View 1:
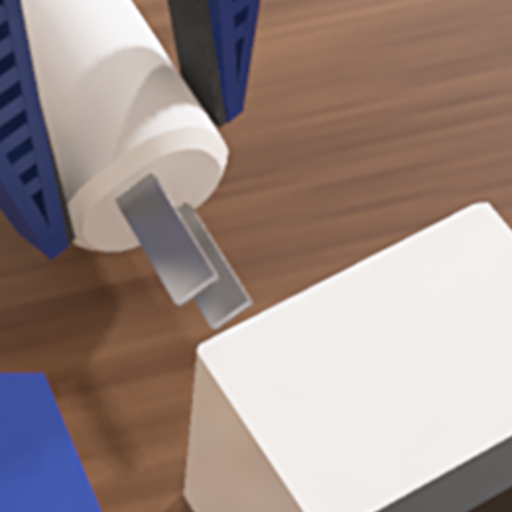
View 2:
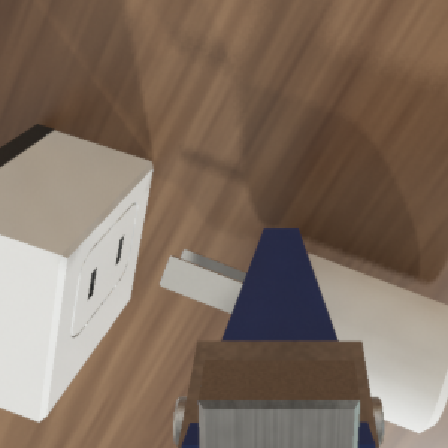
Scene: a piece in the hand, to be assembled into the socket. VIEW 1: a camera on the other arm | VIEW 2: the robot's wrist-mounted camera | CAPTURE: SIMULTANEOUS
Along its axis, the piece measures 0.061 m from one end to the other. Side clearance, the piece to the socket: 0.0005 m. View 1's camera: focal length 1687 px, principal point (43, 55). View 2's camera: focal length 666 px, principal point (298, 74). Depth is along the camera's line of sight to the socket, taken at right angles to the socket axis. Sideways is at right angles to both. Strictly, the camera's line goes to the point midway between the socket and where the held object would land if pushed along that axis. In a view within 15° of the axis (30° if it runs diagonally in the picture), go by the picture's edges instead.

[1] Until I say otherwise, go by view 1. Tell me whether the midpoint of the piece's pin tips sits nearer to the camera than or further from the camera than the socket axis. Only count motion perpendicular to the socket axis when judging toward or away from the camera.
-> further

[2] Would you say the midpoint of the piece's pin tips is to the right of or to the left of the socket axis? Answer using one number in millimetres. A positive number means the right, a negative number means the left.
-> -4.0

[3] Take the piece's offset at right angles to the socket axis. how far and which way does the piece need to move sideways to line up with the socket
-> 4.0 mm right

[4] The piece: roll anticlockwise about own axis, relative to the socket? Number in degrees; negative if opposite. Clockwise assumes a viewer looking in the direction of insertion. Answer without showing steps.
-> -27

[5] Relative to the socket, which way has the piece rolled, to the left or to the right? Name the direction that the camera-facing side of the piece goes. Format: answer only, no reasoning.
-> left

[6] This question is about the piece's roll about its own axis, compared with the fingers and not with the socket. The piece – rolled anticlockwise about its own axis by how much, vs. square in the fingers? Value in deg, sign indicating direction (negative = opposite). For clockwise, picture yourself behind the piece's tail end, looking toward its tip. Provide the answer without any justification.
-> -27
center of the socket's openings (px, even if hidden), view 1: (296, 365)
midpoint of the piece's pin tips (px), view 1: (216, 305)
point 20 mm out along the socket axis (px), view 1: (211, 245)
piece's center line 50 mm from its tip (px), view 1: (51, 36)
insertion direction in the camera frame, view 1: [0.47, 0.69, -0.55]
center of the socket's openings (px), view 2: (106, 266)
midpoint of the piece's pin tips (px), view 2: (172, 266)
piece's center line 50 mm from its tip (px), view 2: (393, 350)
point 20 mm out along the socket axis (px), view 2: (193, 296)
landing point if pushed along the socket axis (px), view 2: (115, 246)
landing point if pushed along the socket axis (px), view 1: (272, 387)
